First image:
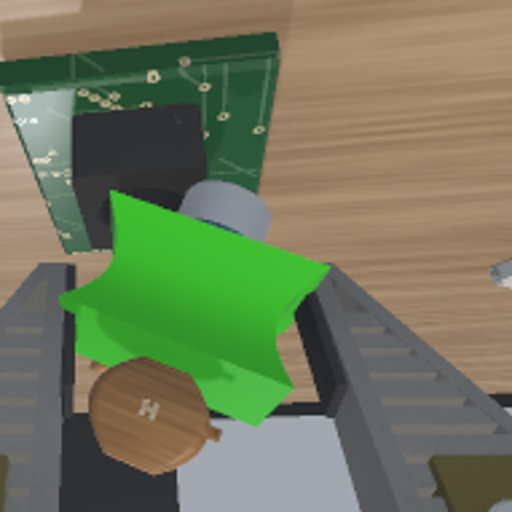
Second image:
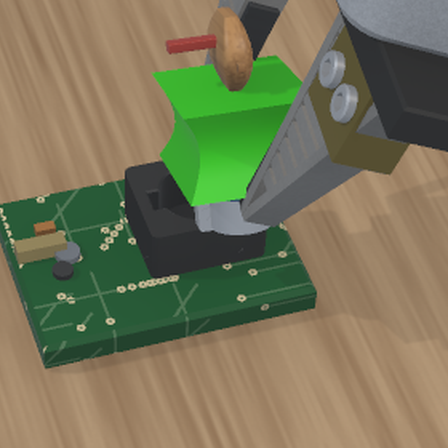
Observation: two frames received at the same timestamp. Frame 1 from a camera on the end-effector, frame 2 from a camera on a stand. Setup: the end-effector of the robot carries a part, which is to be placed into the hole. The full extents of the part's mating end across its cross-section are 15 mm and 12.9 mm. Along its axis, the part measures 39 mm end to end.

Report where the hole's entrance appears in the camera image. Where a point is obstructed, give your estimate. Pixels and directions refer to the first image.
[143, 212]
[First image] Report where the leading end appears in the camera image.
[229, 206]
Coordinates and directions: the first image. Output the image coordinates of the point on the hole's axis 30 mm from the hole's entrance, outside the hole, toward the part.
[155, 405]
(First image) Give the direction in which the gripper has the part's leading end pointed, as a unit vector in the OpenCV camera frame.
[0.40, -0.83, 0.39]
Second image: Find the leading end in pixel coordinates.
[241, 222]
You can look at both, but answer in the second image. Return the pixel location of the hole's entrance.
[196, 191]
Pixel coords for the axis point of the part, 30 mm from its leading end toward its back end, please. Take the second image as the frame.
[230, 63]
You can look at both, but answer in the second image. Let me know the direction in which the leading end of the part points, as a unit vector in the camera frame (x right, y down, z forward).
[0.07, 0.83, 0.55]
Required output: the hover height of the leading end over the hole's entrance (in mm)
3 mm
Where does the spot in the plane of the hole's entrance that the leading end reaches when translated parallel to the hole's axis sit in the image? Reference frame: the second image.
[241, 232]
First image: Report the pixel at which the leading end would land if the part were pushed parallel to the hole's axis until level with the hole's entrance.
[227, 190]
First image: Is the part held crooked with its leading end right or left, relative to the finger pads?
Right
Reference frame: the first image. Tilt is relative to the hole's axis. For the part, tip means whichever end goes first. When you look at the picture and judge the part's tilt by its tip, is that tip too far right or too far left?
The tip is too far right.
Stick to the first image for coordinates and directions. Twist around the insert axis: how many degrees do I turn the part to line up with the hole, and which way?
5°, counterclockwise
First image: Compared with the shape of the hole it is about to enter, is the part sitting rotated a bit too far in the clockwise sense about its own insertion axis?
Yes
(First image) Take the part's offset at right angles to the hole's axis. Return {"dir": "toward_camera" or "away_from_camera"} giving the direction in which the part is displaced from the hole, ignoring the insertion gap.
{"dir": "toward_camera"}
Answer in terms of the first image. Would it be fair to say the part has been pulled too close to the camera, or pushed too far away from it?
pulled
